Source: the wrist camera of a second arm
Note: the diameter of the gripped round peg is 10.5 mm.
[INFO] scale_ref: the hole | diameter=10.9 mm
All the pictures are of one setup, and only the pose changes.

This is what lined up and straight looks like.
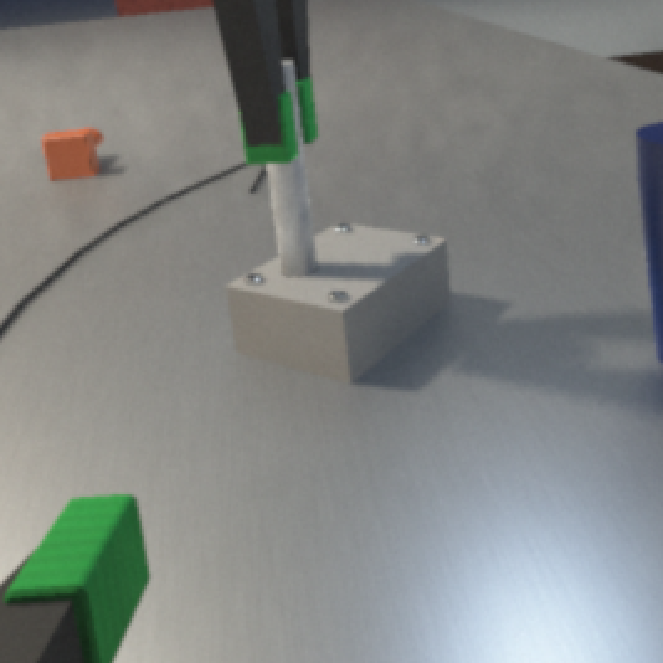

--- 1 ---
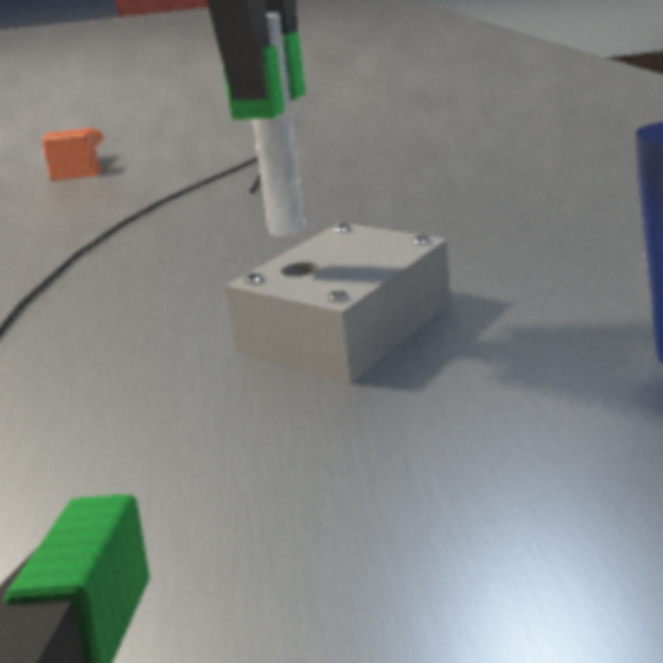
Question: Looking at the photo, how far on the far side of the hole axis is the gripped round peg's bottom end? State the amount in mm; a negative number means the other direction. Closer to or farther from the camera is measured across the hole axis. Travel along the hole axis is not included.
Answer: -0.7
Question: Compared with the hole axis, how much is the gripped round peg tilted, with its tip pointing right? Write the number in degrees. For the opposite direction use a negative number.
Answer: 0
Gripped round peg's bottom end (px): (287, 228)
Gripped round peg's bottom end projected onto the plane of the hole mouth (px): (292, 271)
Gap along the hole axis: 13.0 mm

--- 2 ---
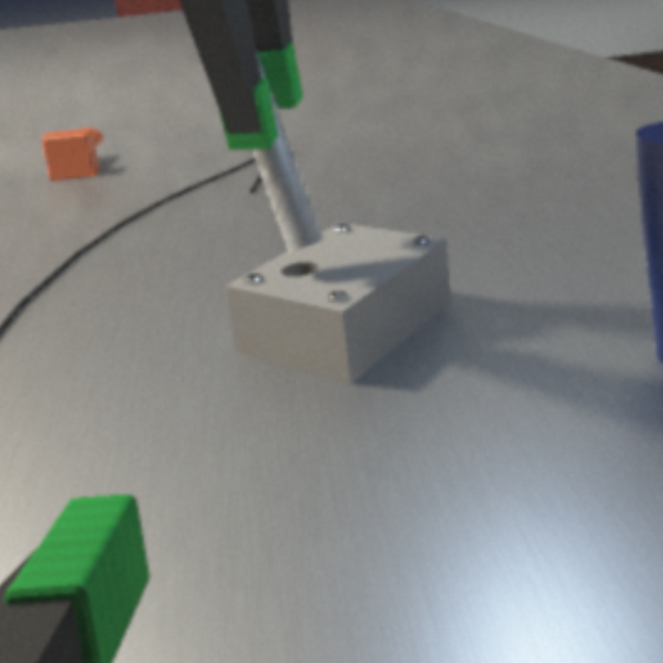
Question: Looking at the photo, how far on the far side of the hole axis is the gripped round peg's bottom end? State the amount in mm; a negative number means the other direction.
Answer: -4.7
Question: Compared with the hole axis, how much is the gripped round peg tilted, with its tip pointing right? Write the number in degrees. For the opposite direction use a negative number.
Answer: 13
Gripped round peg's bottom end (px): (307, 246)
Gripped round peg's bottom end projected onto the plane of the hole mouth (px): (310, 274)
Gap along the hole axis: 8.3 mm
